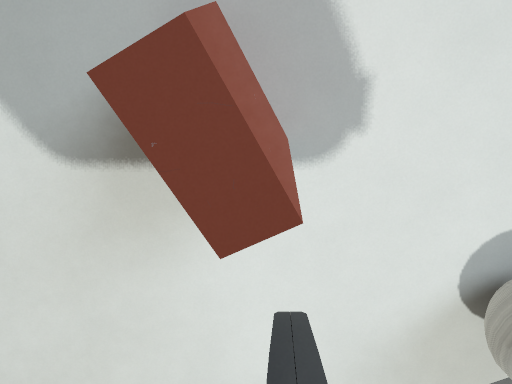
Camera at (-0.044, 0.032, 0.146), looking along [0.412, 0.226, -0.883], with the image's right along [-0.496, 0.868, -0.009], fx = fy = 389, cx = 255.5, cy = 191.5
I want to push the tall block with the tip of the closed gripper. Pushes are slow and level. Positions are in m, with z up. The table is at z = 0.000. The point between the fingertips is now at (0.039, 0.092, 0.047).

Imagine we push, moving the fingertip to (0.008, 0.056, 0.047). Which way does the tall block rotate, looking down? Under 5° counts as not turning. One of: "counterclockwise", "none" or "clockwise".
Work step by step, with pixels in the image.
The push goes from (289, 318) to (242, 207).
In the image, it goes mostly up.
The center of mass is at (217, 115). Projected to the push's height, it's at (212, 133).
The push's line passes through the center of mass.
Pushing up, through the center of mass, slides it with almost no turn.
Answer: none
